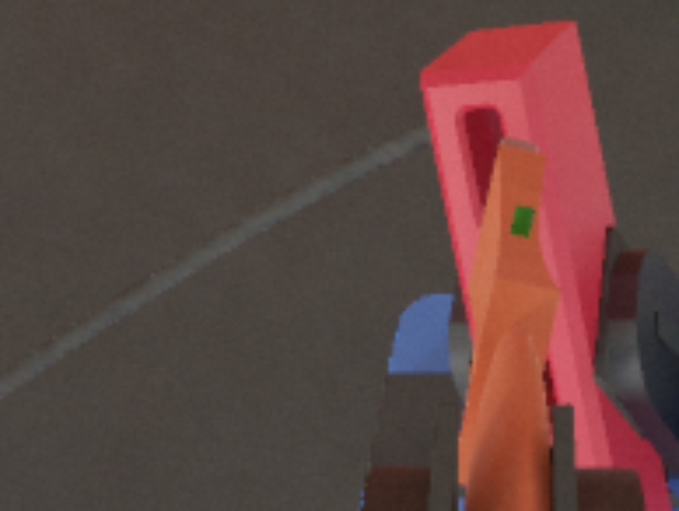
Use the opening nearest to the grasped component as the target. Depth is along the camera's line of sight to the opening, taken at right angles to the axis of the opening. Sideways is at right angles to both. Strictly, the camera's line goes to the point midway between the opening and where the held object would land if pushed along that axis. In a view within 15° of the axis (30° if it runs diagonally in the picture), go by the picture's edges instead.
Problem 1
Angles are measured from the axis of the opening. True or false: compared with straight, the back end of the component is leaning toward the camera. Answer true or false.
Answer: true
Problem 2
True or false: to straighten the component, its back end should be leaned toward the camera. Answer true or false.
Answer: false
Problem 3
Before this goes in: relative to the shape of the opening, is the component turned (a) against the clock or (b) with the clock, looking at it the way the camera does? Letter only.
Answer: b
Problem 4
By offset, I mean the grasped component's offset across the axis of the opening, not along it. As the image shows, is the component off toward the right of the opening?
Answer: Yes
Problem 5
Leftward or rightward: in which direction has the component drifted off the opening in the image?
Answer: Rightward
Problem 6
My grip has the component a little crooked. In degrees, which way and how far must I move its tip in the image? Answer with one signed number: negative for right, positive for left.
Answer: -11°
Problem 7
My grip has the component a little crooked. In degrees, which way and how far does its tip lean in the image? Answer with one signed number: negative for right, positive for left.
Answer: 11°
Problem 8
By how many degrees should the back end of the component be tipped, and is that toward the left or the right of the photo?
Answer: 11°, toward the left.
